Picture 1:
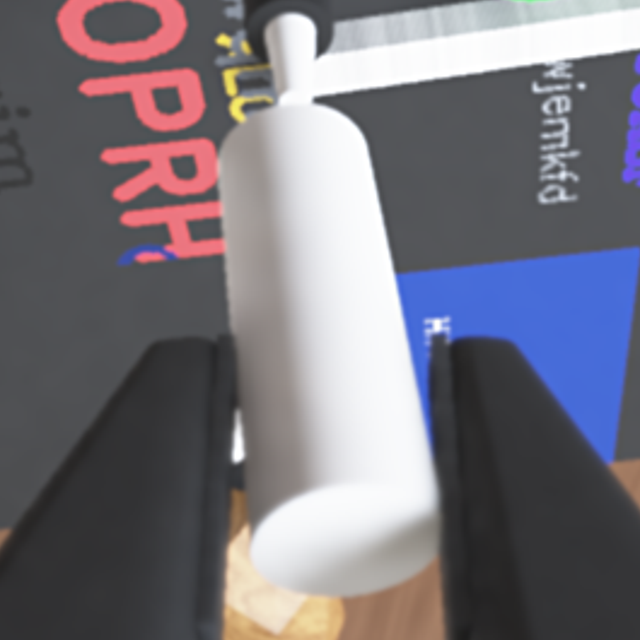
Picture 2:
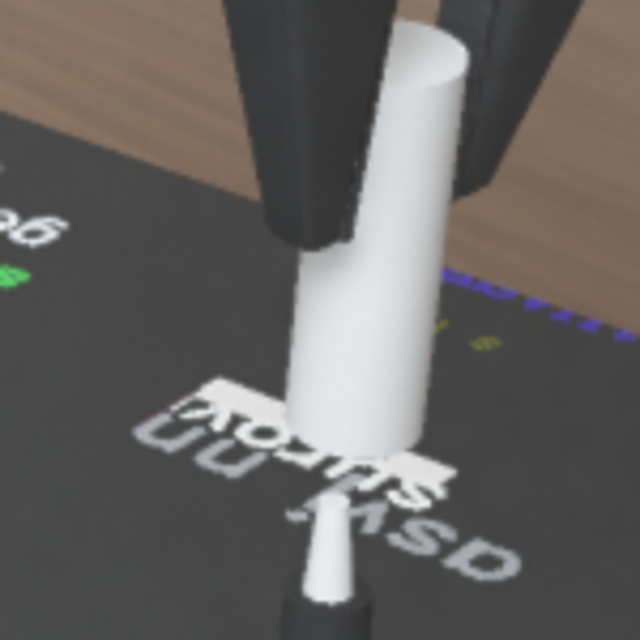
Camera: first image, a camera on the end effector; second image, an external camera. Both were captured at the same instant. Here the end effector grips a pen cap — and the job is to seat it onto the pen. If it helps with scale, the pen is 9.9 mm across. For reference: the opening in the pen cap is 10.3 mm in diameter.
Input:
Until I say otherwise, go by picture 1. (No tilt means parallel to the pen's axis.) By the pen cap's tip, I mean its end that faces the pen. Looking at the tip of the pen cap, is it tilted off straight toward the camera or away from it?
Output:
Away
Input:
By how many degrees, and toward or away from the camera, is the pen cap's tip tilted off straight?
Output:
4.6 degrees, away from the camera.
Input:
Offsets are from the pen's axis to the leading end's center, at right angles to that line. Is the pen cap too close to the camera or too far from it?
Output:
Too close
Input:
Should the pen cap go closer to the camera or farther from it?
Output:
Farther
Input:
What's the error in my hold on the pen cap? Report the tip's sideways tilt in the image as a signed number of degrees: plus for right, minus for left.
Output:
-2.8°
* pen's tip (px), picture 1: (295, 103)
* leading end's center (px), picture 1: (292, 160)
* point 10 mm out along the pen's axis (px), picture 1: (301, 178)
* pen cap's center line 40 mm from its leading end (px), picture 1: (347, 534)
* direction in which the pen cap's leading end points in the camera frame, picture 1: [-0.13, -0.71, 0.70]
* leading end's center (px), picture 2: (353, 422)
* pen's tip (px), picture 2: (334, 500)
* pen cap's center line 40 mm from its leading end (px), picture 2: (393, 59)
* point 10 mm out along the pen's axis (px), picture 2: (339, 410)
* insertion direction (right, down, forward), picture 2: [-0.01, 0.92, 0.39]
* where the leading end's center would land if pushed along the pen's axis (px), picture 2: (347, 502)
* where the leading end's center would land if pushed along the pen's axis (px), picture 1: (287, 94)
